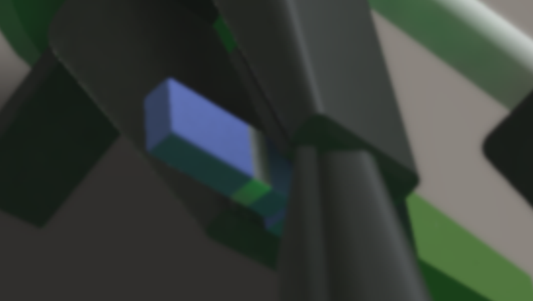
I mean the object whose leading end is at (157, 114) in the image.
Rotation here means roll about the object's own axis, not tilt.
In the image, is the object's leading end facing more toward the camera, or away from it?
Toward
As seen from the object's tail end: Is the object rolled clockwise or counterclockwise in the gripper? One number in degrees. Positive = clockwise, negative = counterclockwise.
-16
